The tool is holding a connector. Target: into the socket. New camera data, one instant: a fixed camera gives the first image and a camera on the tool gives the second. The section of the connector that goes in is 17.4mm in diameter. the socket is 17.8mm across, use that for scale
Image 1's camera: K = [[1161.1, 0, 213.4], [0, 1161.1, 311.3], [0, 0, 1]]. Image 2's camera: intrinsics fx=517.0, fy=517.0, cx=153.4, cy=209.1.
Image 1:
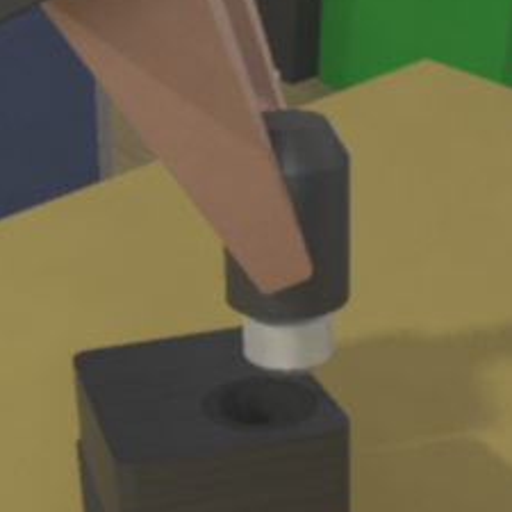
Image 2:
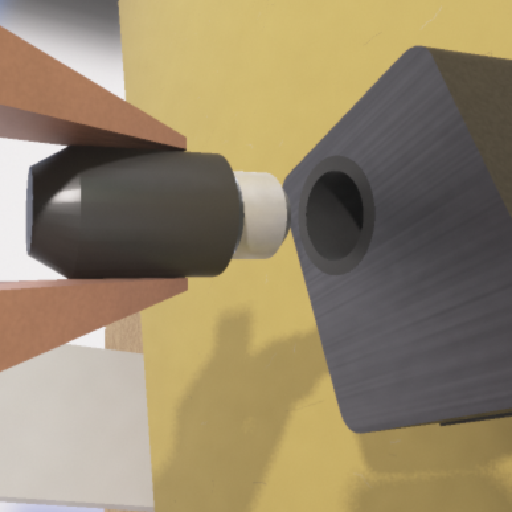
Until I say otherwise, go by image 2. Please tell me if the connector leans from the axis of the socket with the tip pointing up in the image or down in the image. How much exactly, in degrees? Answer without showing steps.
0°
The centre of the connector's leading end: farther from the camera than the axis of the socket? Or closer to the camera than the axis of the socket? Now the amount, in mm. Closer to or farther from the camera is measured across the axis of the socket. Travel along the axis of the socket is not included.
farther, 6 mm
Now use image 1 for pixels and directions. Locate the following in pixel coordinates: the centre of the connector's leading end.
(288, 362)
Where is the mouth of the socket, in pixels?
(259, 403)
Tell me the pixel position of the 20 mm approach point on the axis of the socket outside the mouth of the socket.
(256, 311)
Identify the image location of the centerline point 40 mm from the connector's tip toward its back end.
(284, 165)
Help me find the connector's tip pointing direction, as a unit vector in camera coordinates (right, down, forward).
[0.05, 0.92, 0.39]
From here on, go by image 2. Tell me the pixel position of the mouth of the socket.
(332, 215)
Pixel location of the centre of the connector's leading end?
(274, 216)
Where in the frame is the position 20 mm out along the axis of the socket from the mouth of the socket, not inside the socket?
(241, 213)
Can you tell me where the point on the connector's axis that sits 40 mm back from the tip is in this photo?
(78, 212)
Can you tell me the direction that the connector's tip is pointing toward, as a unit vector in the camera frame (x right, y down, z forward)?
[0.95, 0.02, 0.31]
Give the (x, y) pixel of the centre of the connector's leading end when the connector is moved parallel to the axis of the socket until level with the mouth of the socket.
(313, 217)
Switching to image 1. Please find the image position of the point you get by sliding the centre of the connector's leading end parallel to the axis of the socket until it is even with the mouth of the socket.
(289, 404)
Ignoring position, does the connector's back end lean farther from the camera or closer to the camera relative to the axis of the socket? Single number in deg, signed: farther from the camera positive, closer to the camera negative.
0
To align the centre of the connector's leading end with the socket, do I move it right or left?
left
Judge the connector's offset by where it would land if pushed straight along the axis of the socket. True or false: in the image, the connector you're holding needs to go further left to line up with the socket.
True
